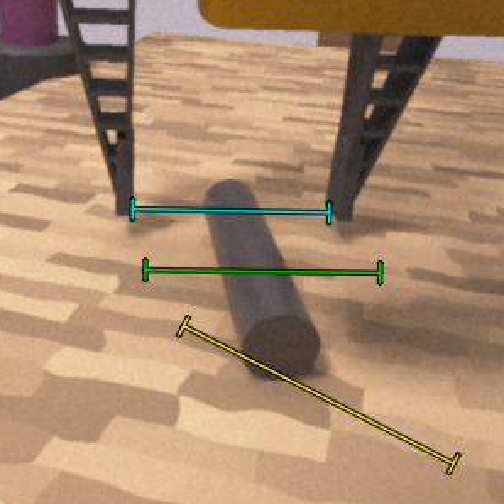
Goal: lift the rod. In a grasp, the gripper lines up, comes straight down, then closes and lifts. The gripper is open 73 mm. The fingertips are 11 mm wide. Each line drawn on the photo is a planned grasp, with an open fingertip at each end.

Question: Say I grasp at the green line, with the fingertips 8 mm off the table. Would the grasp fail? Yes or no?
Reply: No
